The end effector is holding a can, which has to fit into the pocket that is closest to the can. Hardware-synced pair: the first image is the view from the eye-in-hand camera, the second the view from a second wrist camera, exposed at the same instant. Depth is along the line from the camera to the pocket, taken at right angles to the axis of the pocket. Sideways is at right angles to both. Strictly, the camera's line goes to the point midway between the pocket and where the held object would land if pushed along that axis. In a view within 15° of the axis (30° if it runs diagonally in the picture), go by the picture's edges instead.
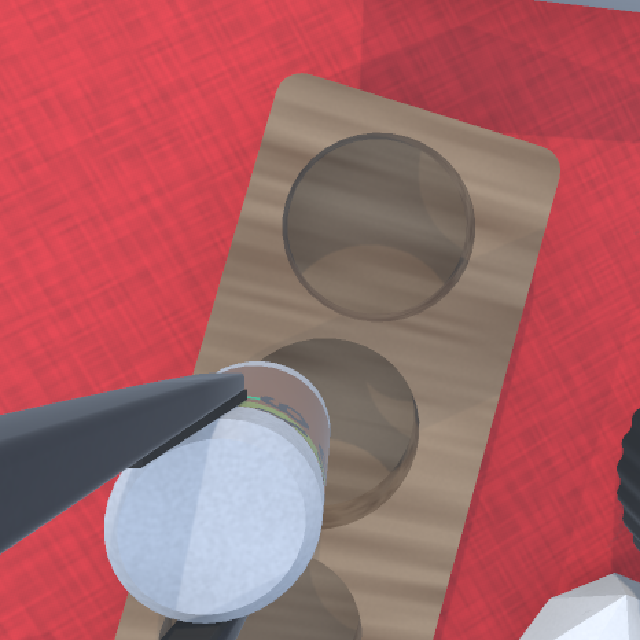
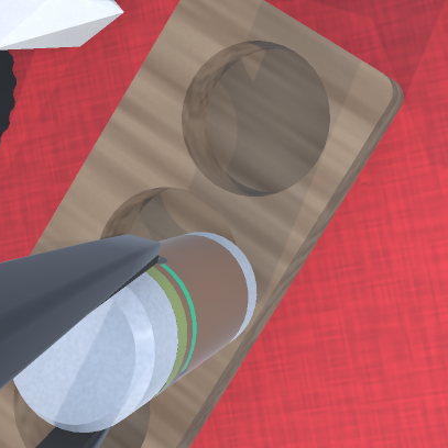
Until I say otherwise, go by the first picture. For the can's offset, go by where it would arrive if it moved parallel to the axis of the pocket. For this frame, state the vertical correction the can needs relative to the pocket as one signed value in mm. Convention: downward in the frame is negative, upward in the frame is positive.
-1.6 mm

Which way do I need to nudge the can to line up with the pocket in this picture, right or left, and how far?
Right, 11.4 mm

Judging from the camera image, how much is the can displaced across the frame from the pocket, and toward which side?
11.4 mm toward the left

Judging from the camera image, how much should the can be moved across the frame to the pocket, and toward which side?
11.4 mm toward the right
